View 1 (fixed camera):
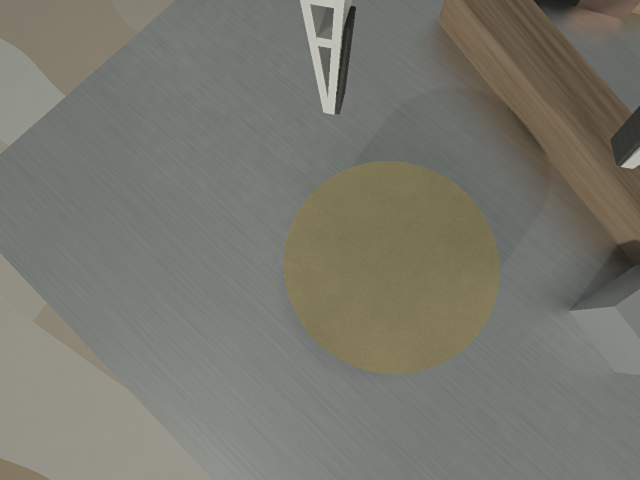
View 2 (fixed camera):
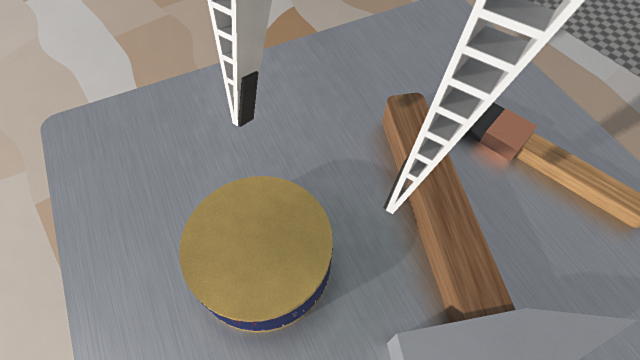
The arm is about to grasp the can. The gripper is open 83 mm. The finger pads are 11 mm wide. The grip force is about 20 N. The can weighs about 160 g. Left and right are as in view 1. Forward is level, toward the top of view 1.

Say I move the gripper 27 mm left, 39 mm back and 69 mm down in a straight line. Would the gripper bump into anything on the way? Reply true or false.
true
